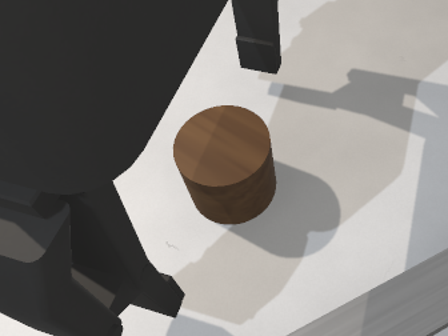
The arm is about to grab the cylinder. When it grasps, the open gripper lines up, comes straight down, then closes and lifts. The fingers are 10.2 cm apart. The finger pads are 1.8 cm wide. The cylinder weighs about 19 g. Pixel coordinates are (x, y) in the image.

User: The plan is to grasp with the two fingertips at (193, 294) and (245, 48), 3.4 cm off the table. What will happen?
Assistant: The fingers miss it, and close on air.
